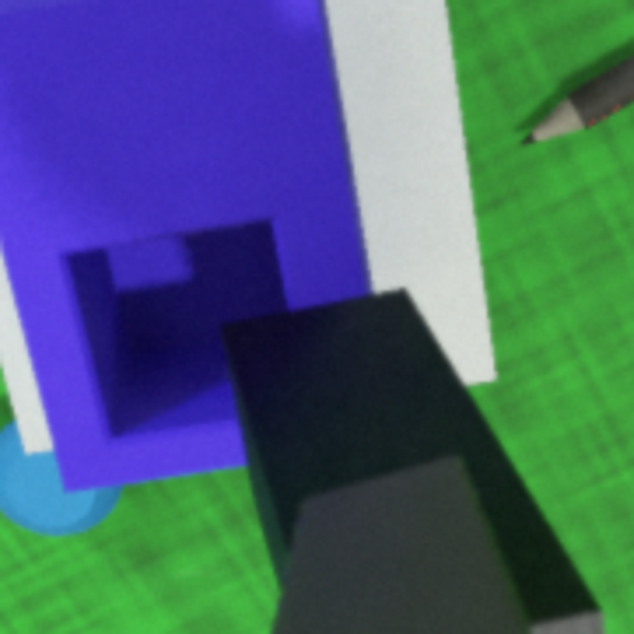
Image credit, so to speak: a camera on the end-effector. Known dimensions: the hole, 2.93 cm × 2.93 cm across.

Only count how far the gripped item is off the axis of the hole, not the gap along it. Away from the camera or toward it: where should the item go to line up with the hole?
Toward it
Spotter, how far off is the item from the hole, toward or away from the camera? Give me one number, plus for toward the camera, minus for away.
-2.5 mm
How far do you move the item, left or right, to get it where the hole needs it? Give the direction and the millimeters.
19.8 mm left
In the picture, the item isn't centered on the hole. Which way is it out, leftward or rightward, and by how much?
Rightward, 19.8 mm
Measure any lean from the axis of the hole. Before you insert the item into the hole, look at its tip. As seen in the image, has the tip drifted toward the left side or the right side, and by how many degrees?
The left side, 8.6 degrees
